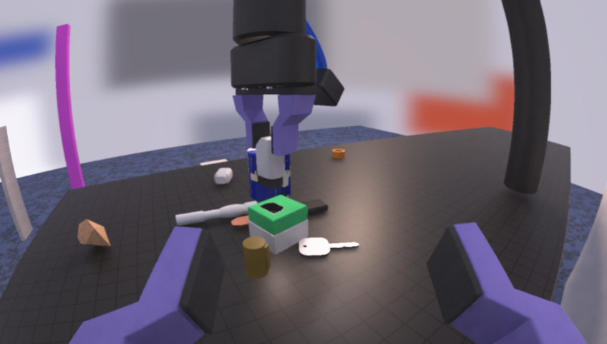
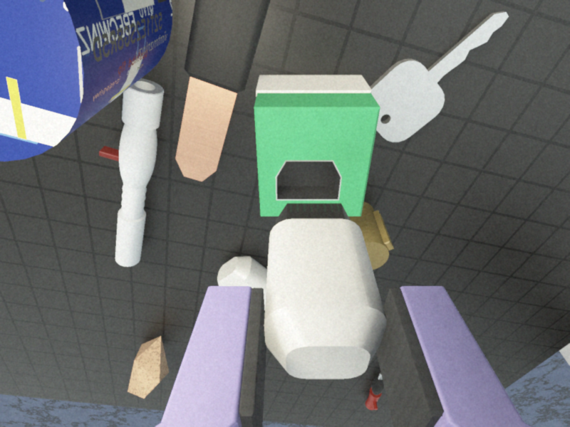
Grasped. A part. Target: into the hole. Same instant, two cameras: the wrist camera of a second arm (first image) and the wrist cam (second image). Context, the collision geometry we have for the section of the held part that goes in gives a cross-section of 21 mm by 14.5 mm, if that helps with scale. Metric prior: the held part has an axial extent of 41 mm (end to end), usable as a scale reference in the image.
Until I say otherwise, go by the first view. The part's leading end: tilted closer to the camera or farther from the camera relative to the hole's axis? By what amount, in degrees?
0.0 degrees

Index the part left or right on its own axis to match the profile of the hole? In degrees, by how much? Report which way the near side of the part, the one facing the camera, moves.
0.0 degrees
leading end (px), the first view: (271, 184)
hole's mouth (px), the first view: (272, 207)
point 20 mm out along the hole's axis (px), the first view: (271, 187)
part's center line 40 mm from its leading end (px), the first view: (269, 139)
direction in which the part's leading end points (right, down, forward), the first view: [0.00, 0.95, 0.32]
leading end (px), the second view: (312, 223)
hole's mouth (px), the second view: (308, 181)
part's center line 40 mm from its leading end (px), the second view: (326, 359)
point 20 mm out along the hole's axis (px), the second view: (312, 217)
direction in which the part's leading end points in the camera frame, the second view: [0.00, -0.60, 0.80]
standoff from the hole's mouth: 23 mm
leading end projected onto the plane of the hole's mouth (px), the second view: (308, 181)
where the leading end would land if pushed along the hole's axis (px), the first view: (272, 207)
